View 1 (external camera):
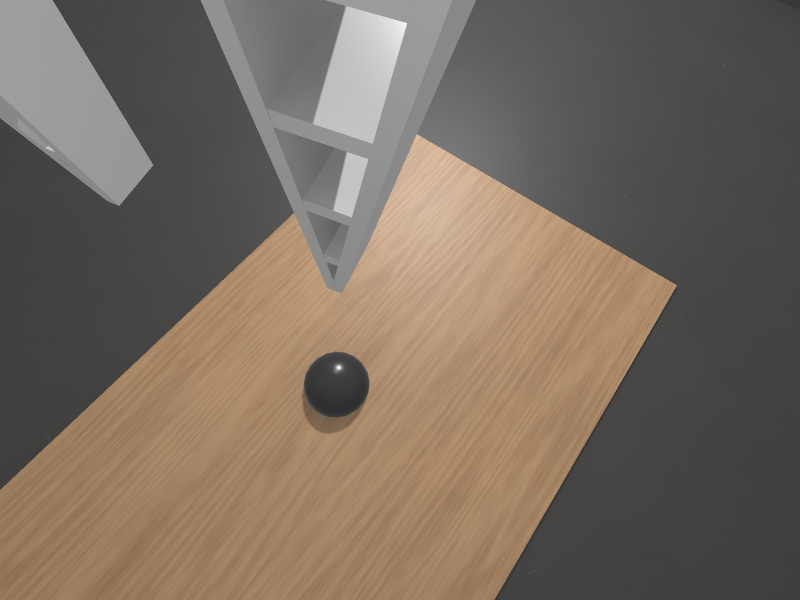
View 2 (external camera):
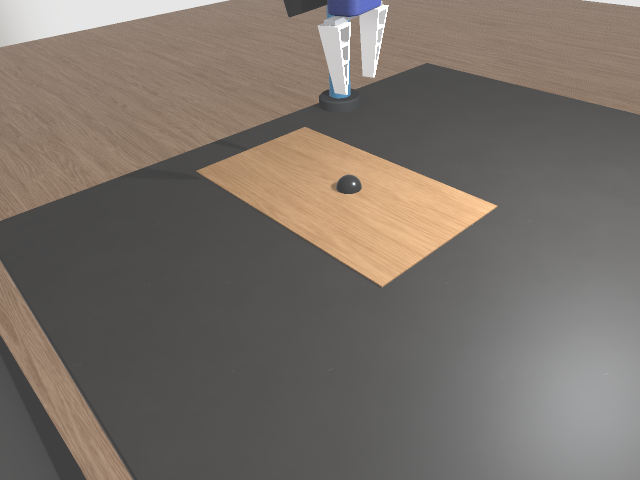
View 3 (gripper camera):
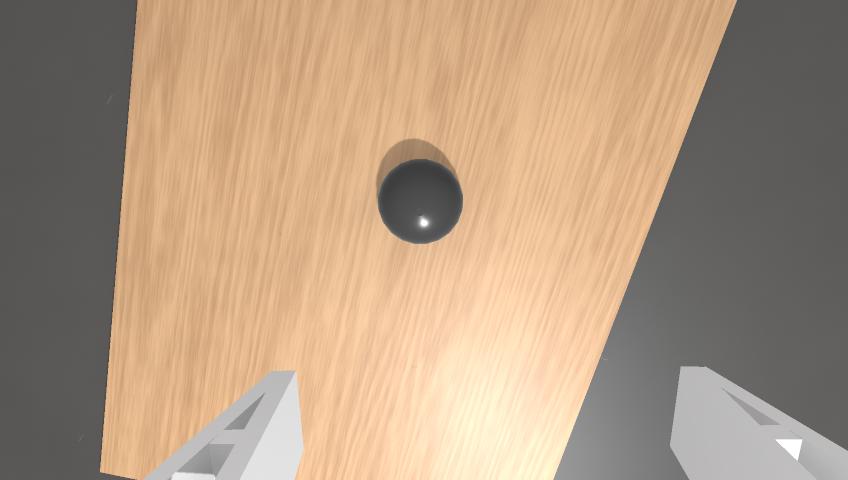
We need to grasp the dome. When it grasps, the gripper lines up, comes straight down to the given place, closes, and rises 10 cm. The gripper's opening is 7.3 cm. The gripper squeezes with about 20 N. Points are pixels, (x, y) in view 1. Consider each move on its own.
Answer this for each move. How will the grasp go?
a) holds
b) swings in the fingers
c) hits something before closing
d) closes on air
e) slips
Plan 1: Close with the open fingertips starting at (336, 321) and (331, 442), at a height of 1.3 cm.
e
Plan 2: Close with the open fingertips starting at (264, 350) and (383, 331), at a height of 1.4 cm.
d
